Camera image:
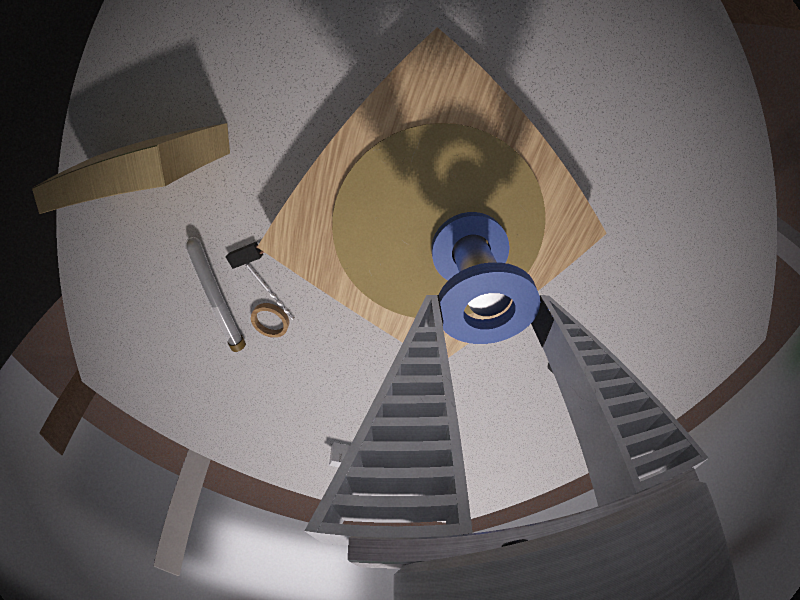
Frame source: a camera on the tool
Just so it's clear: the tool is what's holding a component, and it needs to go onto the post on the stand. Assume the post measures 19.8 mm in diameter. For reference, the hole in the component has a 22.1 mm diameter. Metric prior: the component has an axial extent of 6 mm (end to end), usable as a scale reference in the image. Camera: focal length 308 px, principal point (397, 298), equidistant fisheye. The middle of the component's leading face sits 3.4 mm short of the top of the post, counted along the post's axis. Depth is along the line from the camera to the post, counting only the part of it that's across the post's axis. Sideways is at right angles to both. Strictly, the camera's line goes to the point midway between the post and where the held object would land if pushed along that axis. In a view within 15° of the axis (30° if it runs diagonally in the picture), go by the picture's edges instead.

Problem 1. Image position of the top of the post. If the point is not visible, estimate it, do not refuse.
(490, 299)
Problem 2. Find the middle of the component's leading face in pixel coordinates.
(487, 302)
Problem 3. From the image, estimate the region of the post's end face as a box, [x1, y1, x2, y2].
[468, 280, 511, 316]
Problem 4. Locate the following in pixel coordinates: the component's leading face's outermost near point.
(472, 265)
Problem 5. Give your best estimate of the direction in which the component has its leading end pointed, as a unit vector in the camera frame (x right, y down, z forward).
[0.05, -0.71, 0.70]
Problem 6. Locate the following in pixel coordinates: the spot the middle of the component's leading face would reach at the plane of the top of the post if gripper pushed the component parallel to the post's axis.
(485, 297)
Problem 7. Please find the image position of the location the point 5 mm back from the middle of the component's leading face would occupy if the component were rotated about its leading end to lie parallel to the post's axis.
(490, 309)
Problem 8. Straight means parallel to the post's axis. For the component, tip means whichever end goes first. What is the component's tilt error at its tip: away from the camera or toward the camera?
The tip is off by 6.2° toward the camera.
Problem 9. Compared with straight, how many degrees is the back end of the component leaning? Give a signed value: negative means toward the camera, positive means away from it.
+6.2°
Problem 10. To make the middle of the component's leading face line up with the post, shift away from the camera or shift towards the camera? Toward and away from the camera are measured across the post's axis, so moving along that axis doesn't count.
Away
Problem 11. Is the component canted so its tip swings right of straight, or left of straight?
Right
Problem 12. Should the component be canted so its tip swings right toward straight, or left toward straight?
Left
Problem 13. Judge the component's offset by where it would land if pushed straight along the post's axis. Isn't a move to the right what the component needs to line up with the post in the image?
Yes
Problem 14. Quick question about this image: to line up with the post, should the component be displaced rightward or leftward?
It should be displaced rightward.
